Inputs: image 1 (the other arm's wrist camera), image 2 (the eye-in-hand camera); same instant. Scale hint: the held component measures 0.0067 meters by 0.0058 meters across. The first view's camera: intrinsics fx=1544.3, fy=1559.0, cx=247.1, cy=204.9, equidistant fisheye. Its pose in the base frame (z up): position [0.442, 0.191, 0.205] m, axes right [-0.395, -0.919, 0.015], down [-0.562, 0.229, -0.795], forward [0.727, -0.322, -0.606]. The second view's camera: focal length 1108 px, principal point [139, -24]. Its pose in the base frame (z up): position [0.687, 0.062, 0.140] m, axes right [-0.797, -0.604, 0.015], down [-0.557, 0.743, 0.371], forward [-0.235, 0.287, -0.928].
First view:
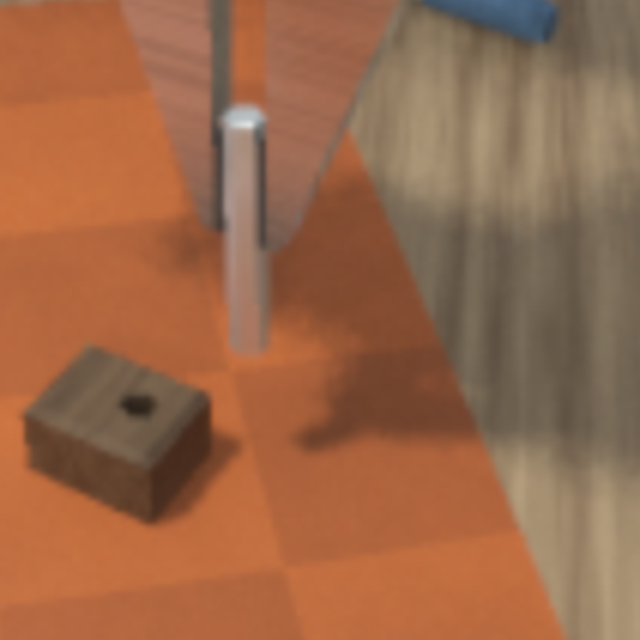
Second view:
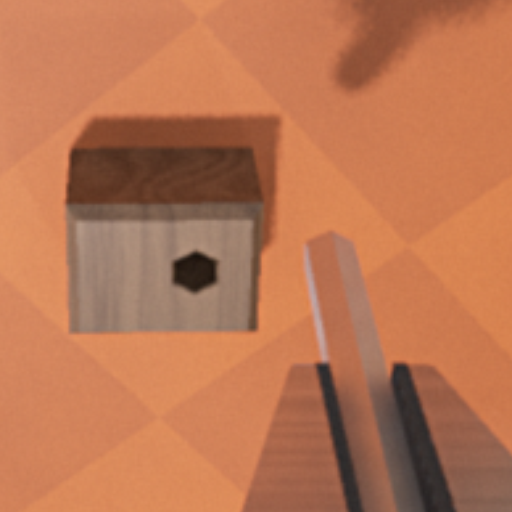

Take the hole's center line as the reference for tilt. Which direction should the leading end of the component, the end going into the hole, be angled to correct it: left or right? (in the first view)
left
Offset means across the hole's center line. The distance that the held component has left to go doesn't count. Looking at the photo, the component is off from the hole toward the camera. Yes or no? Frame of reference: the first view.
No
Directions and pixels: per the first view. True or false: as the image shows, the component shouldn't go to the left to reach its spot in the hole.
False
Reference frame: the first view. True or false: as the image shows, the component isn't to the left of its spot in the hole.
True
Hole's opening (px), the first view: [139, 403]
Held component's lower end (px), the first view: [249, 346]
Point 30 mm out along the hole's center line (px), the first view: [134, 269]
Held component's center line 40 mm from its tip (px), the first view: [244, 150]
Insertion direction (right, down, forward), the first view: [-0.01, 0.80, 0.61]
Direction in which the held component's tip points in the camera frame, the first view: [0.02, 0.81, 0.59]
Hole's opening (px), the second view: [196, 272]
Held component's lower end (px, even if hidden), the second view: [328, 251]
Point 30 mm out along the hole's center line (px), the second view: [212, 443]
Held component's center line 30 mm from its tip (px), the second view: [370, 439]
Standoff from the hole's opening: 11.4 mm
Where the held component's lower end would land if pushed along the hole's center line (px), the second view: [313, 198]
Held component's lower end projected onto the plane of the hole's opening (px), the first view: [248, 394]
